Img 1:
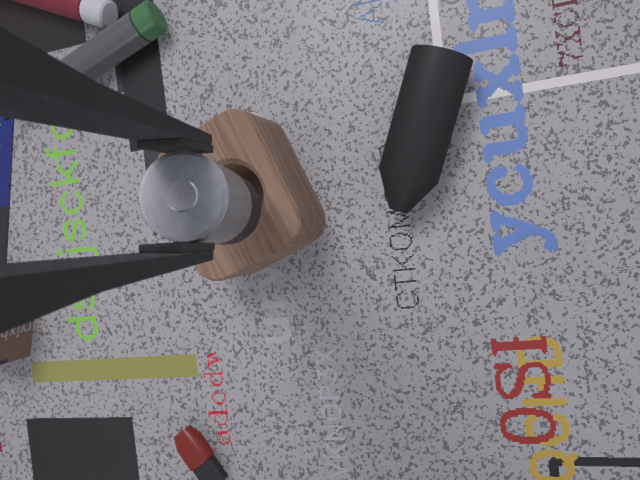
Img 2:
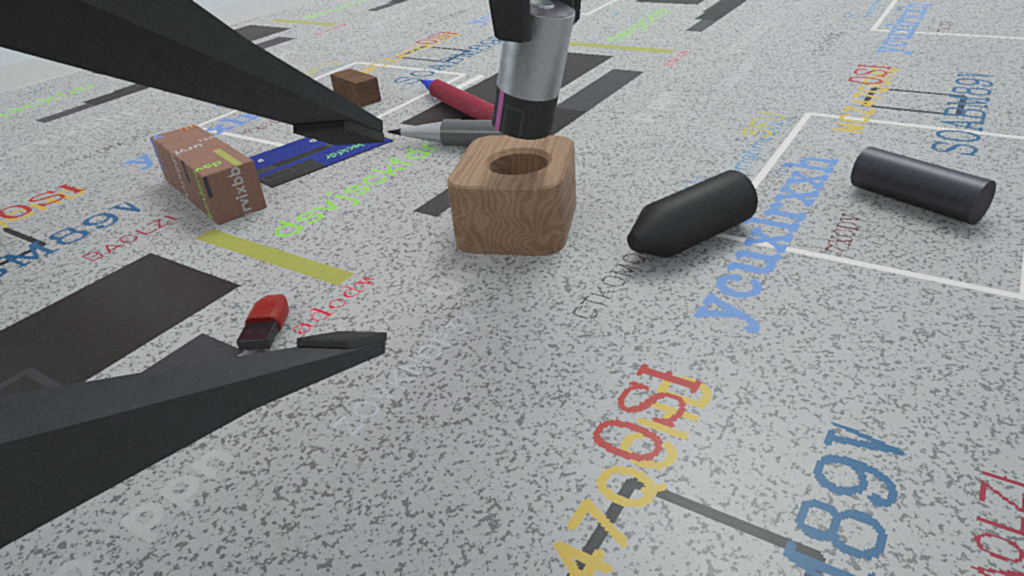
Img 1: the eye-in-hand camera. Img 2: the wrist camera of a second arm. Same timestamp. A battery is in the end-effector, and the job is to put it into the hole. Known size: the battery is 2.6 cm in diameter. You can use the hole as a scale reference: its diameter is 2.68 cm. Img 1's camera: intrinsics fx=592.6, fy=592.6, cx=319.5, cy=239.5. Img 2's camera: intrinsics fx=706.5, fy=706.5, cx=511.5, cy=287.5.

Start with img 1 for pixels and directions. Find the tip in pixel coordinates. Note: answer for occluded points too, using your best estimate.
(226,209)
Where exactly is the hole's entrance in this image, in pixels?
(230,196)
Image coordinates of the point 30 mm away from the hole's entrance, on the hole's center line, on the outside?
(191,195)
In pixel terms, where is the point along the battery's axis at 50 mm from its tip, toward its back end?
(182,195)
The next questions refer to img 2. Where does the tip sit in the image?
(521,126)
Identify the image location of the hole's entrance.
(518,160)
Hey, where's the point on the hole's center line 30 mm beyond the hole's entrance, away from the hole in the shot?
(513,94)
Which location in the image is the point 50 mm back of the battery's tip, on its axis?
(542,5)
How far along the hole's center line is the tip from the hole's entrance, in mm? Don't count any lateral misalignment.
19.1 mm
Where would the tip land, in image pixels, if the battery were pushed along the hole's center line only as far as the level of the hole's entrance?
(524,167)
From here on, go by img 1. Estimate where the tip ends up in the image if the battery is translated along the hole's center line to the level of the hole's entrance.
(248,209)
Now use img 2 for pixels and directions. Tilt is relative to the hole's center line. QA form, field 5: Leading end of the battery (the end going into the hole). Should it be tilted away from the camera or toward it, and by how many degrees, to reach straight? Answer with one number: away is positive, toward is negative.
-5°
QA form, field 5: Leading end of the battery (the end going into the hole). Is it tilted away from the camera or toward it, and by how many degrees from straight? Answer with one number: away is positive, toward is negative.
5°
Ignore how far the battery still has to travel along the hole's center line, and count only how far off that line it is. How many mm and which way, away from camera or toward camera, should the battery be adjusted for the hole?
8.6 mm away from the camera.
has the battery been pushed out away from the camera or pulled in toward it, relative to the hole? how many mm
pulled in toward the camera, 8.6 mm
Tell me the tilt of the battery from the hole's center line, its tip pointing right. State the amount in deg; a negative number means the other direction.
-13
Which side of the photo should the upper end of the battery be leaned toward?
The left.
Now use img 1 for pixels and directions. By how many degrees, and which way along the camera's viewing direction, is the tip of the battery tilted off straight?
13° away from the camera
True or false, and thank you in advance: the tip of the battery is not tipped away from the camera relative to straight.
False
